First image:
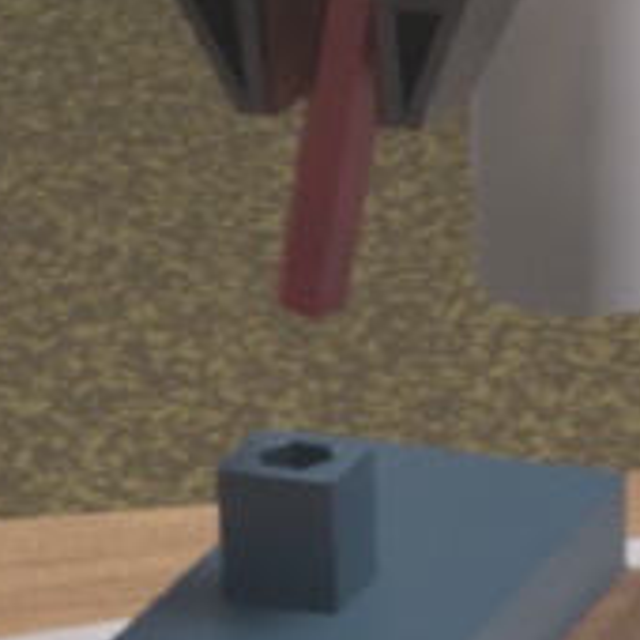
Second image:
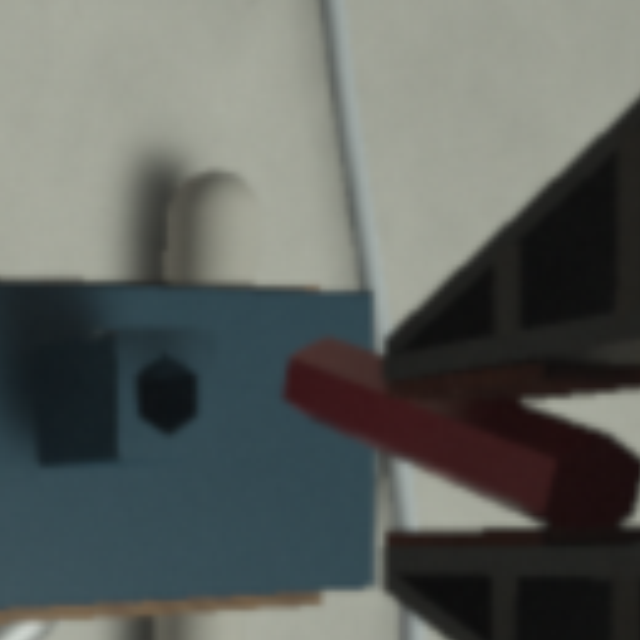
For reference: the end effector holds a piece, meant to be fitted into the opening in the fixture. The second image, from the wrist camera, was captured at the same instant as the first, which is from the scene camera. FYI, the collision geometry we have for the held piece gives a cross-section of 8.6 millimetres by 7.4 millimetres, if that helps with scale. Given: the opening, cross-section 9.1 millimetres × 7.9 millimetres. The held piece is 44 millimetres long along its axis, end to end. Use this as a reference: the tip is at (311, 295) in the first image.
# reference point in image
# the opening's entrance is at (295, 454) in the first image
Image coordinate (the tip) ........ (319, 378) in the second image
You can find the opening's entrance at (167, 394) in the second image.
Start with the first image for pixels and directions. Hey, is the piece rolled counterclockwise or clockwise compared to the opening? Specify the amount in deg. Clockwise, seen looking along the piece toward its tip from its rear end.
clockwise, 1°

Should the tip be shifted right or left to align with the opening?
left

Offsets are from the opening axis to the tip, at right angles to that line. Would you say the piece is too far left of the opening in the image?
No

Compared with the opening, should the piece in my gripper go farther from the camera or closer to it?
It should go closer to the camera.

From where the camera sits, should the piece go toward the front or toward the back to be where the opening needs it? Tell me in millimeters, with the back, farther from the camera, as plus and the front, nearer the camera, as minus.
-5.3 mm

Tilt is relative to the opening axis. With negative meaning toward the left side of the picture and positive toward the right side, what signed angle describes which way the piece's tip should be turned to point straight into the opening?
+9°

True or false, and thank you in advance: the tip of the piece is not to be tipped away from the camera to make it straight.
True
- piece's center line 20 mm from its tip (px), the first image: (335, 152)
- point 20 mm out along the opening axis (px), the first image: (289, 284)
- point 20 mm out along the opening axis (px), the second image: (296, 375)
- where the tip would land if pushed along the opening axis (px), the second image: (211, 394)
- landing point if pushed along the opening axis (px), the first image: (315, 436)

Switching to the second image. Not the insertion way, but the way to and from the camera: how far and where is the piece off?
5.7 mm too far from the camera

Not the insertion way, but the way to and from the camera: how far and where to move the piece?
5.7 mm closer to the camera
